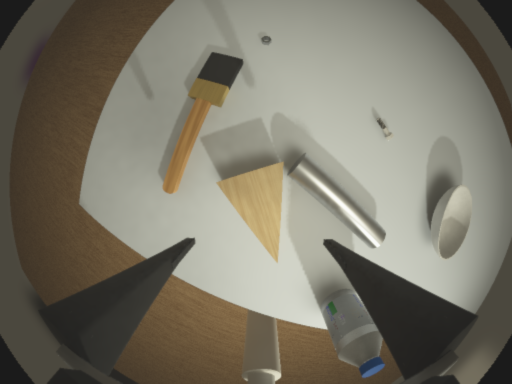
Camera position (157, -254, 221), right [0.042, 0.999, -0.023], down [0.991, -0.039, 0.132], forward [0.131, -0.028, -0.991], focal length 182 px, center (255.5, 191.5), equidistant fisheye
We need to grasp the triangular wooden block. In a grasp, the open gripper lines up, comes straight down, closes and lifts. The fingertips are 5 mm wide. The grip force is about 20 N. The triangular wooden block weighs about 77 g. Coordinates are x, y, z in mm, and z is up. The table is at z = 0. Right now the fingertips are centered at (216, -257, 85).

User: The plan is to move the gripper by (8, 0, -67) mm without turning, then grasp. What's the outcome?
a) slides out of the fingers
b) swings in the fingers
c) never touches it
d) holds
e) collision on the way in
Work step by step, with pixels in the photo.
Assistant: Open fingertips: (214, 225) and (304, 226)
Their height above the table: 19 mm
Way in: clear.
The fingers overlap it by 12 mm from their tips.
Width at the pads: 32 mm
Once gripped, the pads press on it about 20° from head-on.
Weight: about 77 g
Center of mass: (259, 202), 29 mm horizontally from the middle of where it's gripped
The pads can hold that.
Answer: d

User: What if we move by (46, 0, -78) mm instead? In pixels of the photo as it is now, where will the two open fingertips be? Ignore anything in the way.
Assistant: (220, 250) and (301, 250)

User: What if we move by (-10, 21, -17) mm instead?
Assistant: (222, 223) and (338, 222)

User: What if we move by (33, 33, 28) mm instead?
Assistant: (233, 294) and (365, 285)

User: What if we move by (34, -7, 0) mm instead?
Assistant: (194, 273) and (313, 276)

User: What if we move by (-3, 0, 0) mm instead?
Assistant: (195, 237) and (323, 238)

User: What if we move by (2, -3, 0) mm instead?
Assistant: (192, 242) and (320, 243)

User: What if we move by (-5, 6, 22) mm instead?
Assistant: (191, 246) and (340, 246)

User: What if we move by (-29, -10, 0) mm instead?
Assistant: (179, 206) and (312, 208)
